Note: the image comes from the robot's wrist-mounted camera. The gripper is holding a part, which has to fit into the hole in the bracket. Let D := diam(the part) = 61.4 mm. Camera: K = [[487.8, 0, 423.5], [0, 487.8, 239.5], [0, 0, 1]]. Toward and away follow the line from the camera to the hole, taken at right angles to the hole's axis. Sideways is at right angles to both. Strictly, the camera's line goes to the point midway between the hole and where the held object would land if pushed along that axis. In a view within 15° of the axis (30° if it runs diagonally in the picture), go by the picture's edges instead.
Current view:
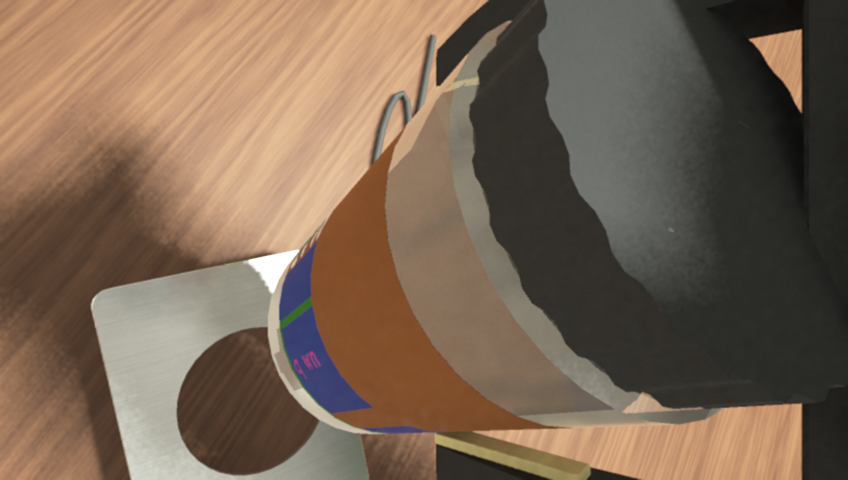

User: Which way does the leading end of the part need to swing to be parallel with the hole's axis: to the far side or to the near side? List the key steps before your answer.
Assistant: Leading end at (370, 325)
50 mm back along its center line: (458, 281)
If it were straight, that would be at (466, 343)
The difference has a component of 29.0 px to the near side
At about 3.95 px/mm, that's 29.0 / 3.95 = 7.3 mm
Its rear end leans asin(7.3 / 50) = 8° that way, so its leading end points to the far side
=> near side

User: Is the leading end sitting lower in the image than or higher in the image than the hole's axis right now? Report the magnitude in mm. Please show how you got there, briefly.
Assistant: Leading end at (370, 325), hole at (256, 399)
Gap along the axis ≈ 89.2 mm
Pushed straight in, it lands at (289, 310)
Its miss has a component of 94.7 px toward the top of the picture
Scale that way ≈ 2.36 px/mm
Offset = 94.7 / 2.36 = 40.1 mm
=> 40.1 mm higher

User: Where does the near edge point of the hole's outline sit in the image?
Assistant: (190, 368)

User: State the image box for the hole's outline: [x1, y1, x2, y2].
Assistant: [176, 327, 325, 475]

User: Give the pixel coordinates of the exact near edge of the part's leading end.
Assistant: (285, 280)

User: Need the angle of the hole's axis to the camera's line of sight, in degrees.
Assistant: 18

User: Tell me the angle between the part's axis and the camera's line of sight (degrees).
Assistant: 25
